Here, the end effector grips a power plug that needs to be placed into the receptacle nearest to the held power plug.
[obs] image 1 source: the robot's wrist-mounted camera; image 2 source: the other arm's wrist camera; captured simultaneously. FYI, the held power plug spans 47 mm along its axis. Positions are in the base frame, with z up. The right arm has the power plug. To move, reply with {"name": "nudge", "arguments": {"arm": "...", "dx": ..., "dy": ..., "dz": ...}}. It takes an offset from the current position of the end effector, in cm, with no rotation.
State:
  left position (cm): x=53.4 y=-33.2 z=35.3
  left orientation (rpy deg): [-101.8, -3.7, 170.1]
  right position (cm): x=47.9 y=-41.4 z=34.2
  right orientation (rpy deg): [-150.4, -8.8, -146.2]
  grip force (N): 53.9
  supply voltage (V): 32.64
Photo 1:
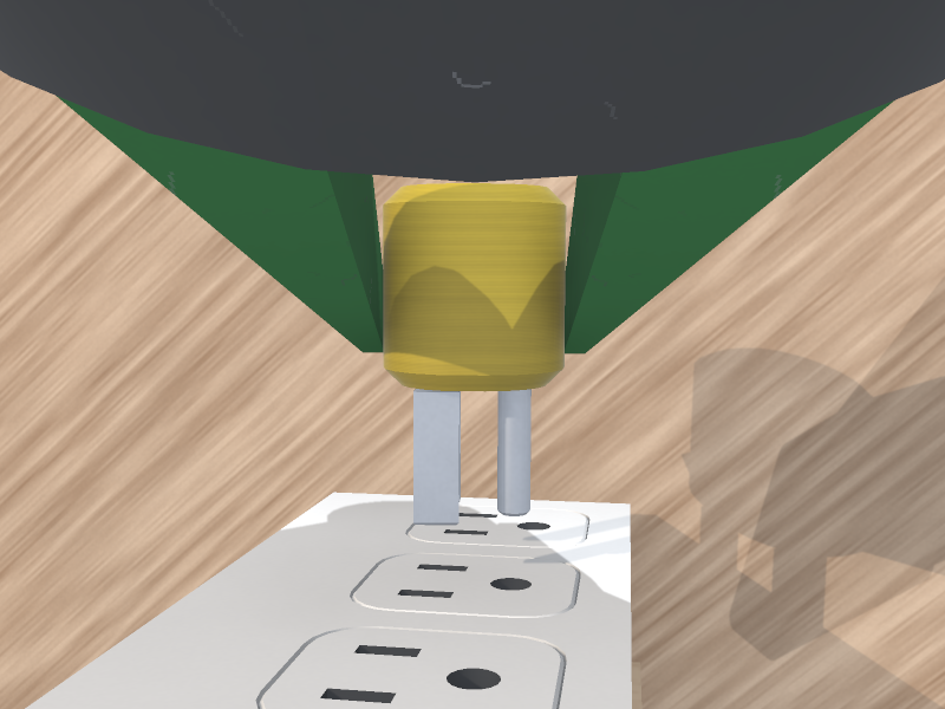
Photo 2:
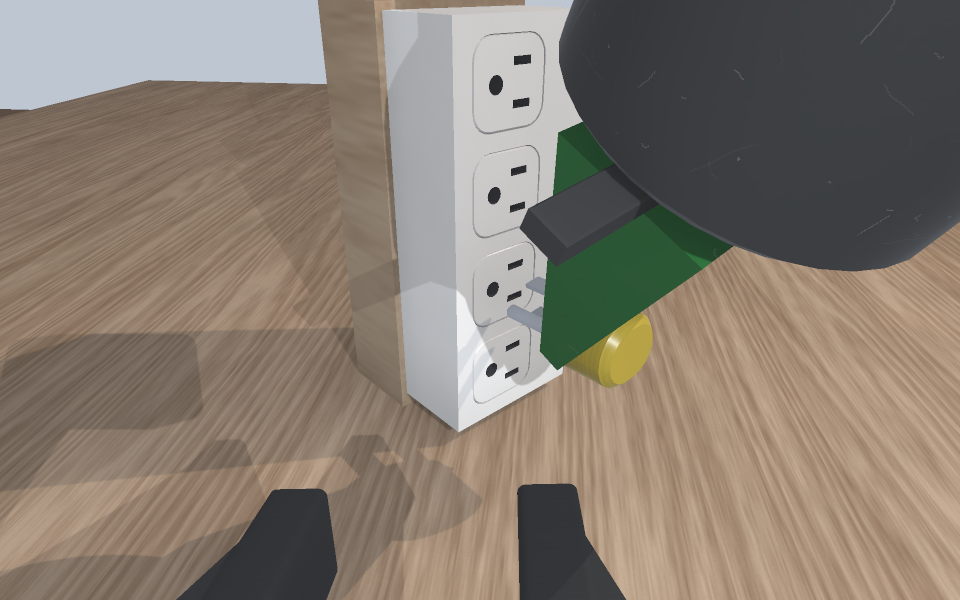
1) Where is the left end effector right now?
x=53.4 y=-33.2 z=35.3
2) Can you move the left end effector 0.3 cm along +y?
{"name": "nudge", "arguments": {"arm": "left", "dx": 0.0, "dy": 0.3, "dz": 0.0}}
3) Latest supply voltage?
32.64 V
